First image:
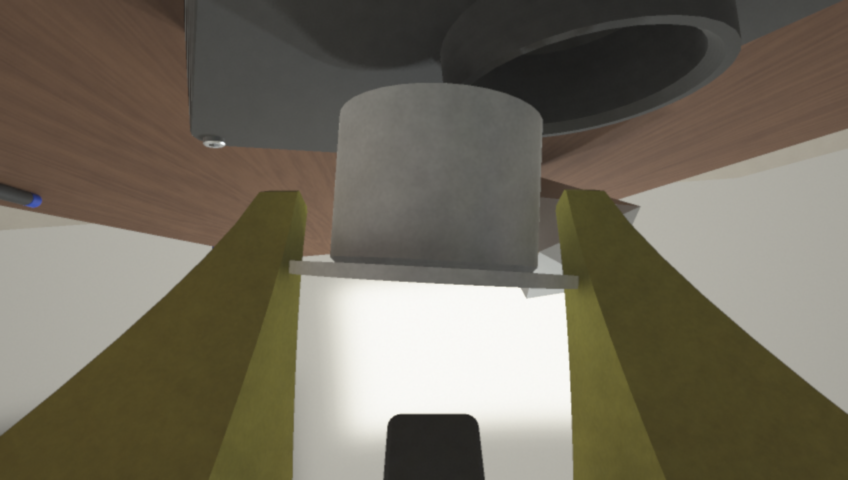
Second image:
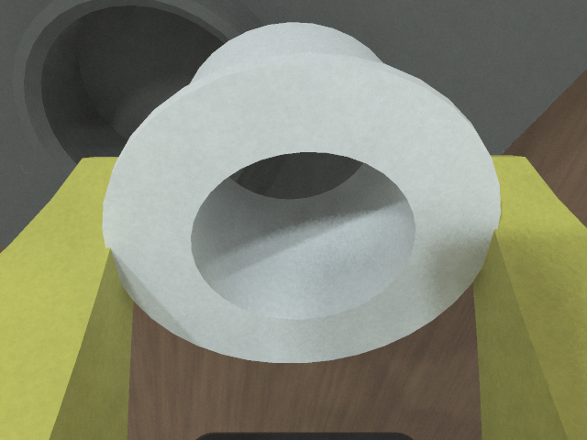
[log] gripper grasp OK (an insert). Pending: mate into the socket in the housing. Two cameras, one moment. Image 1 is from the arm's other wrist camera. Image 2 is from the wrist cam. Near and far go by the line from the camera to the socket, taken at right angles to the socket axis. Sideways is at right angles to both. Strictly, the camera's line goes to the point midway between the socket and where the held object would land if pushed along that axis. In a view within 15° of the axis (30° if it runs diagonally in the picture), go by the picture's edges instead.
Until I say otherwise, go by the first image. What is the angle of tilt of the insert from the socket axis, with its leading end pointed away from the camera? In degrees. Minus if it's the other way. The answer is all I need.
2
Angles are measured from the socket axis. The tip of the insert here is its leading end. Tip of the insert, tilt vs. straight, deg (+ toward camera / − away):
-2°
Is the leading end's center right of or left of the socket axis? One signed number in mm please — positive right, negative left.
-25.0
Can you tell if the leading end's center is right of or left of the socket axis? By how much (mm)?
25.0 mm left
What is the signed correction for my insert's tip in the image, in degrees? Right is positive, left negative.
-8°
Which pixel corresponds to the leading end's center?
(440, 126)
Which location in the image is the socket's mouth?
(577, 95)
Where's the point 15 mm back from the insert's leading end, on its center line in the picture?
(436, 207)
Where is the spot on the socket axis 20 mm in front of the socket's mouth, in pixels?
(590, 204)
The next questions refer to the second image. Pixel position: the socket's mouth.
(151, 125)
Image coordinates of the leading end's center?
(292, 131)
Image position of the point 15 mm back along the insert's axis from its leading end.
(297, 185)
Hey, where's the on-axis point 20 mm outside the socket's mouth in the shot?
(111, 194)
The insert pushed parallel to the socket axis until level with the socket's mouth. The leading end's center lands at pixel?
(293, 123)
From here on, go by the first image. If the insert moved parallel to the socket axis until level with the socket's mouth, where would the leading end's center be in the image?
(438, 112)
